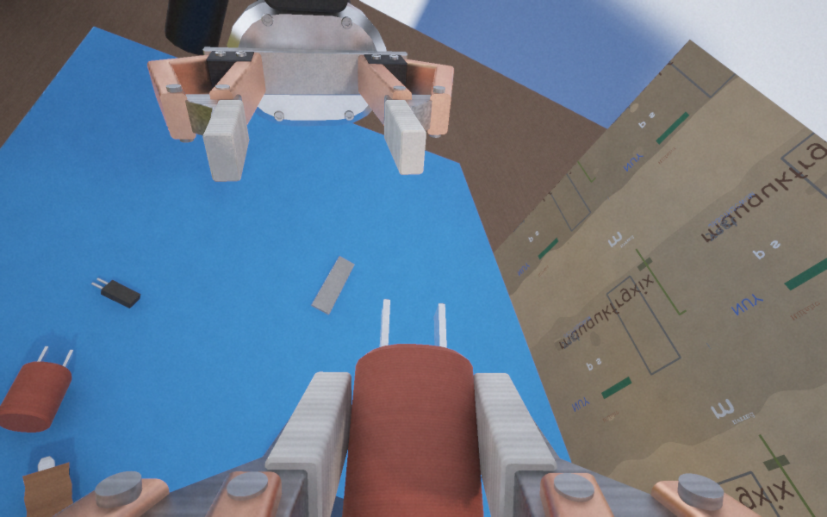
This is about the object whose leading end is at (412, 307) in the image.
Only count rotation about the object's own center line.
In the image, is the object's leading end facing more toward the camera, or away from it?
away
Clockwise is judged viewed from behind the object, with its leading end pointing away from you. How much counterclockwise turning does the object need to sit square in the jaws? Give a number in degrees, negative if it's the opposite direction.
8
